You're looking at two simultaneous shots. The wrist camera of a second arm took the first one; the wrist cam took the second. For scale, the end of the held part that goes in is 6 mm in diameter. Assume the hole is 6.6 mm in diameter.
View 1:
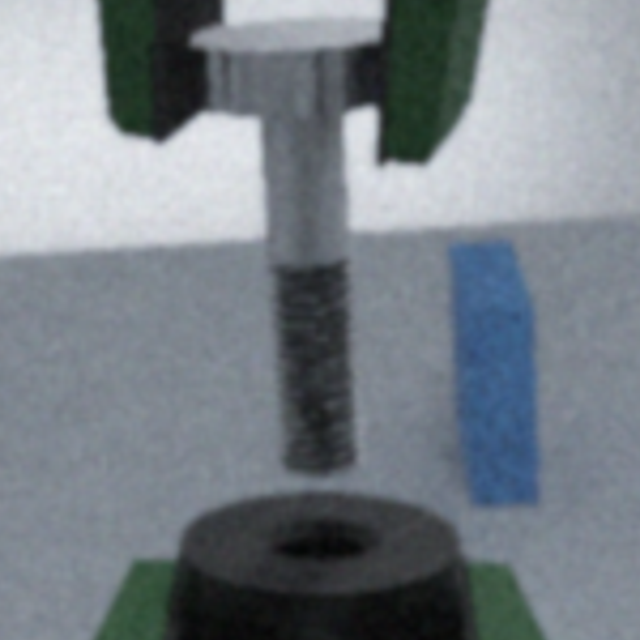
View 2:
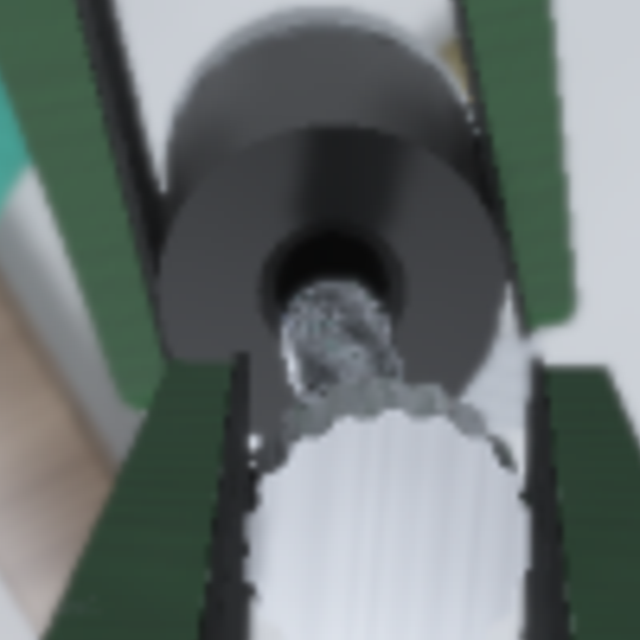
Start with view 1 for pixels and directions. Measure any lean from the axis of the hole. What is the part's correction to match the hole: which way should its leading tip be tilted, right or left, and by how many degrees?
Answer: Left, 3 degrees
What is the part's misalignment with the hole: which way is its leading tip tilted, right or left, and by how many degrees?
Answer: Right, 3 degrees
